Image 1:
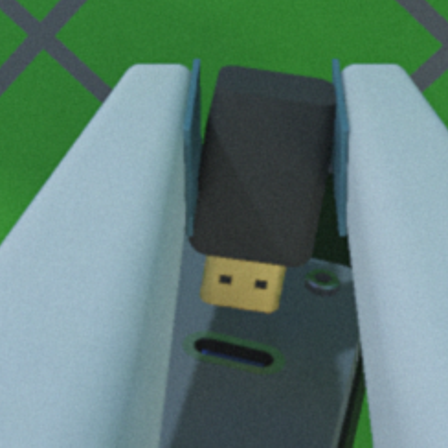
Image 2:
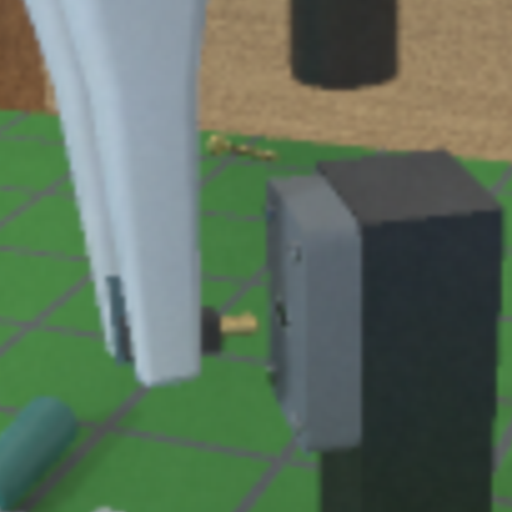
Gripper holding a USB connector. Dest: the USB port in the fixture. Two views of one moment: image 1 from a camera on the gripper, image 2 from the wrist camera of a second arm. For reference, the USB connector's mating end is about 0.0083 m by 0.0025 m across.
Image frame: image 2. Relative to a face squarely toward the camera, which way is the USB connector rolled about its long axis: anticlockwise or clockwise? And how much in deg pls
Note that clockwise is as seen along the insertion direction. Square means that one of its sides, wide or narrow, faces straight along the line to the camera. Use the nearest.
Can't tell exactly from this view: somewhere between 21° clockwise and 32° anticlockwise. A closer look or another angle would help.

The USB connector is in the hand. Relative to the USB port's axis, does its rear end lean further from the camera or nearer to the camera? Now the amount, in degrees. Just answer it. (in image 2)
Further, 2°

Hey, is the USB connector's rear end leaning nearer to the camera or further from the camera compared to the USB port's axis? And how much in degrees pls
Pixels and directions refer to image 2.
Further, 2°

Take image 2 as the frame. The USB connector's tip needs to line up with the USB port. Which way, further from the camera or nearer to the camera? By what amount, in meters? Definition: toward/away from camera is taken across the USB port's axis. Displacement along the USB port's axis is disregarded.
Nearer, 0.0002 m

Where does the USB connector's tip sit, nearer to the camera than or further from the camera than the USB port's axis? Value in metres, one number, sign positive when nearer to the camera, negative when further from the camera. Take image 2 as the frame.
-0.0002

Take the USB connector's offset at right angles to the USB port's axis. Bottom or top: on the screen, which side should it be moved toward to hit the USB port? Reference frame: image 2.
top

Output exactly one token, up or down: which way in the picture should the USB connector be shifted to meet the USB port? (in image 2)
up

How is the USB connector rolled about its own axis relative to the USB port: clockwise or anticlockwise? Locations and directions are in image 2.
Anticlockwise
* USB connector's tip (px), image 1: (238, 302)
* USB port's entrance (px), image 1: (233, 352)
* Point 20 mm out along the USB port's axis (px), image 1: (256, 183)
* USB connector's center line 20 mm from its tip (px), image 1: (269, 129)
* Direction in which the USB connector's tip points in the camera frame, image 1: [-0.16, 0.93, 0.33]
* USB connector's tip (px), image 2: (254, 323)
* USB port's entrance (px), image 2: (282, 314)
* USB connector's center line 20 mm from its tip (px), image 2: (148, 336)
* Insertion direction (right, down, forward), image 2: [0.98, -0.12, 0.13]
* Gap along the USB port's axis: 0.0053 m
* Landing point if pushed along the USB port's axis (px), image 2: (282, 320)
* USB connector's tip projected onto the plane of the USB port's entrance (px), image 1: (232, 345)
